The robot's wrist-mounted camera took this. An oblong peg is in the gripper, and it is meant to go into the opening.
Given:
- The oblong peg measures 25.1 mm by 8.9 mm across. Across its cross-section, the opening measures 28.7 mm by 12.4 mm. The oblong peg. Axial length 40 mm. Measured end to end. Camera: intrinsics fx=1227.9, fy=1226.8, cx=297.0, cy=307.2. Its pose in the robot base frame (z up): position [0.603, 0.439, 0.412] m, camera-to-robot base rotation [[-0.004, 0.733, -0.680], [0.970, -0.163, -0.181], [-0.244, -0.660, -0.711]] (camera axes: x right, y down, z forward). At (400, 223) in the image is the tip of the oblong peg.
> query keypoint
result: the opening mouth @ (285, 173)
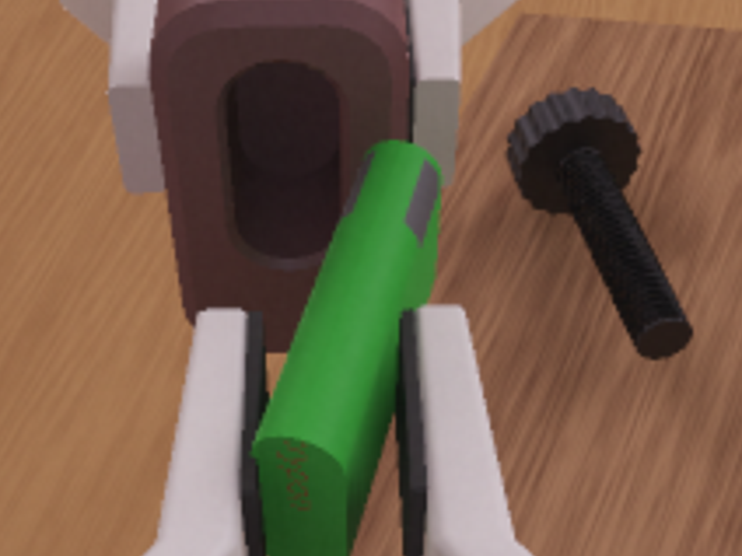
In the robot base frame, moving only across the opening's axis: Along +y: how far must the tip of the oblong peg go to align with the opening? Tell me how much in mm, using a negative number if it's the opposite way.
-11.3
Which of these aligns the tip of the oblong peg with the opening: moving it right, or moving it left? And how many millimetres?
Left, 12.8 mm
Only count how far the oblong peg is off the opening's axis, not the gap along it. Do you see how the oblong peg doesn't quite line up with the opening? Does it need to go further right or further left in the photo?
It needs to go further left.
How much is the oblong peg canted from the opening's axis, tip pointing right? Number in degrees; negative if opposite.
17
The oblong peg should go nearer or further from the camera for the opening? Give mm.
Nearer, 6.5 mm.
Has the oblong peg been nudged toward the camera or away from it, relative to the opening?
Away from it
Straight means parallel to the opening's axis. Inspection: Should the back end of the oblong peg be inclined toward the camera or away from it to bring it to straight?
The back end should be inclined 3° toward the camera.
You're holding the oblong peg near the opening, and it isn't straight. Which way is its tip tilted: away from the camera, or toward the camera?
toward
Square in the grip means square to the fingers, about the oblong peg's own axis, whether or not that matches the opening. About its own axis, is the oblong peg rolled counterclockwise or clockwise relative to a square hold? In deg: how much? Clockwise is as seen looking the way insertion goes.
0°
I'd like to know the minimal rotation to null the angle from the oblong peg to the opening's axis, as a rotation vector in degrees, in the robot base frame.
[0, 1, 17]
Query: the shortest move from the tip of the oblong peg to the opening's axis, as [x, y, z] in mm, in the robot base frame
[-0.1, -11.3, 8.8]
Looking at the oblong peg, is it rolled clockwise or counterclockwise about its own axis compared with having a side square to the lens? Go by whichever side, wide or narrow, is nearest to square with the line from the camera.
Counterclockwise
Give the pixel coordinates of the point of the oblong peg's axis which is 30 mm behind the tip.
(328, 433)
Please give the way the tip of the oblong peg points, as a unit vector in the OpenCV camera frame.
[0.29, -0.74, 0.61]
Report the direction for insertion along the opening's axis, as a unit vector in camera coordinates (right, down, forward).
[0.01, -0.73, 0.69]
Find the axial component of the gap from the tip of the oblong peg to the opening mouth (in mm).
1.9 mm
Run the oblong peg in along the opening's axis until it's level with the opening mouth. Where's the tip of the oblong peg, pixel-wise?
(399, 212)
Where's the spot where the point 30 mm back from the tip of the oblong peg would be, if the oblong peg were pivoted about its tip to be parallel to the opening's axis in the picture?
(416, 432)
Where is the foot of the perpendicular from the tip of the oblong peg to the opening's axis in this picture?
(285, 184)
